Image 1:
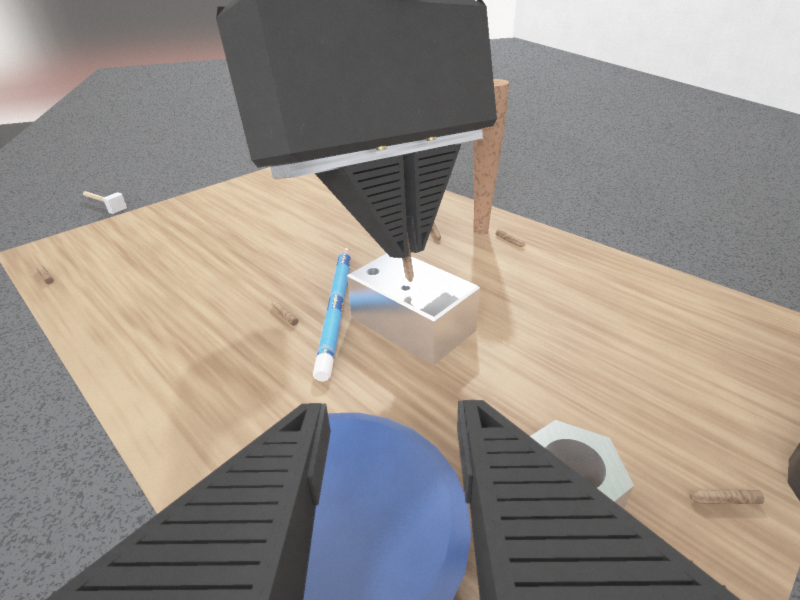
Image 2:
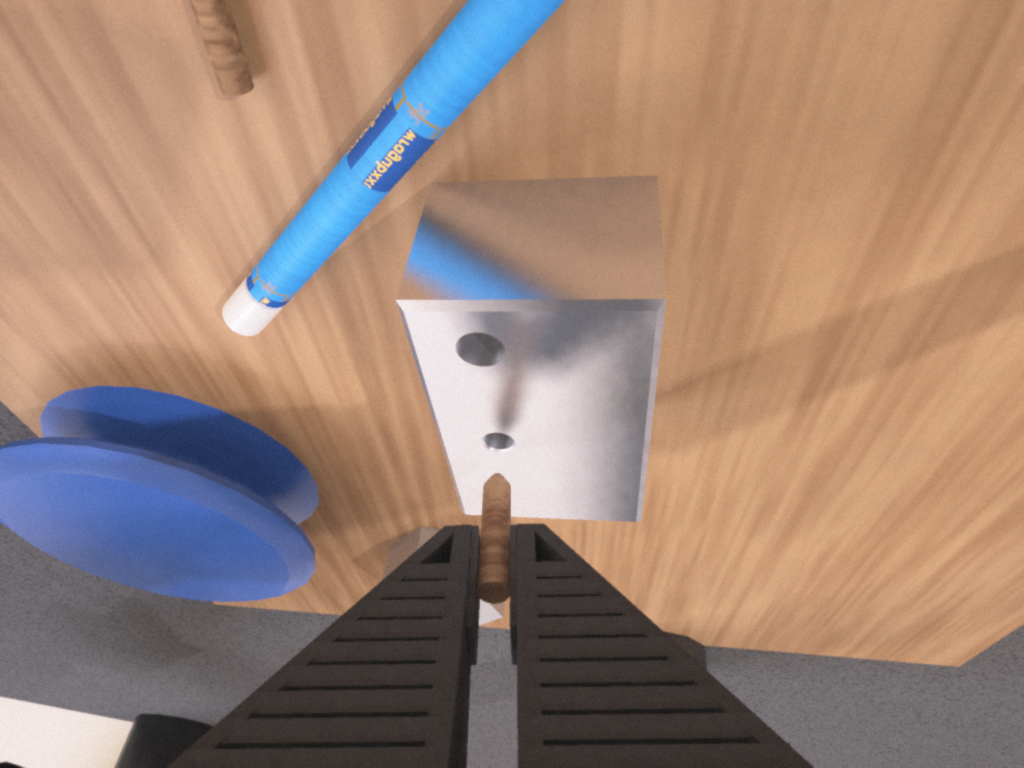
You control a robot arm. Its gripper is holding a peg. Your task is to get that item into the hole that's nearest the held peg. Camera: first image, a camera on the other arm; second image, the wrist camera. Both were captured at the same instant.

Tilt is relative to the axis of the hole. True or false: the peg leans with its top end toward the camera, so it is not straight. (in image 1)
False
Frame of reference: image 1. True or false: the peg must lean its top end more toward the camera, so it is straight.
True
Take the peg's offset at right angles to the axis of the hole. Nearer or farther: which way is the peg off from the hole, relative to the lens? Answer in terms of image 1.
Nearer
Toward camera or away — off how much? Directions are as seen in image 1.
3 mm toward the camera.
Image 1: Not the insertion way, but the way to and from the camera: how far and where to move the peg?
3 mm farther from the camera
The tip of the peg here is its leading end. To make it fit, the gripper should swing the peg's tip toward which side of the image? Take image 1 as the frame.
Left
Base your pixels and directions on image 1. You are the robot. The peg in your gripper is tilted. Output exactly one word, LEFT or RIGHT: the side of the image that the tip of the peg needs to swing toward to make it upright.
LEFT
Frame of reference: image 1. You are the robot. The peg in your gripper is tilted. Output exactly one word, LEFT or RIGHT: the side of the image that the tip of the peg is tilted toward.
RIGHT
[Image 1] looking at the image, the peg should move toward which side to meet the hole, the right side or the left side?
the left side
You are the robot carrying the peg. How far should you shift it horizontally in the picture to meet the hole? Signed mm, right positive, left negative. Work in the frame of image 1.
-3 mm
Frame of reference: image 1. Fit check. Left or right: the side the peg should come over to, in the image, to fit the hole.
Left
